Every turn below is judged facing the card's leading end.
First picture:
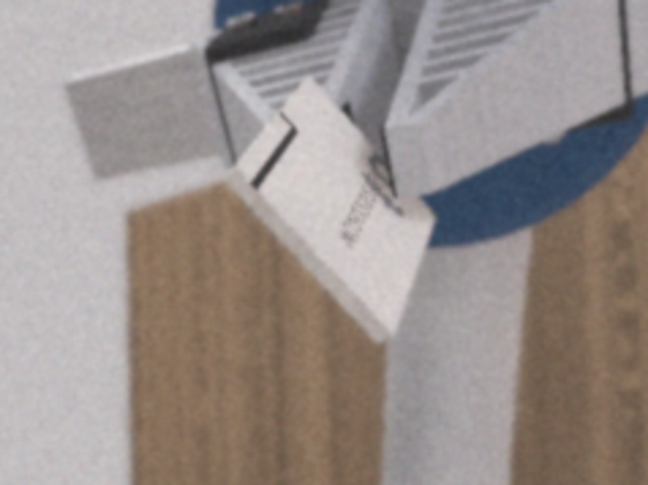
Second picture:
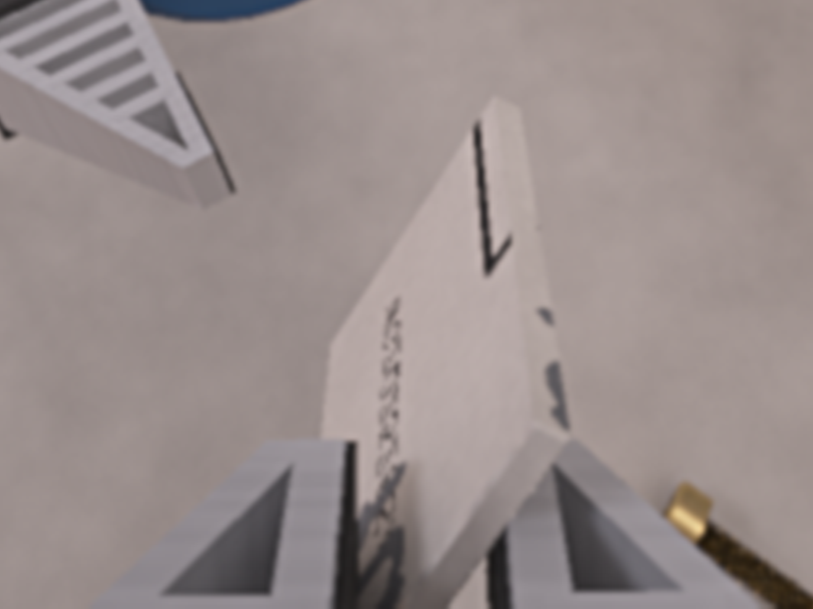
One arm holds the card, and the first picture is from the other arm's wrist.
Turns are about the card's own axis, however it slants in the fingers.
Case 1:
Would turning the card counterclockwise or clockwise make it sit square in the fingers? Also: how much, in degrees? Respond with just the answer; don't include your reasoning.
clockwise, 30°
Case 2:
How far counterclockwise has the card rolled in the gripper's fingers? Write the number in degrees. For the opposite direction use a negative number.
30
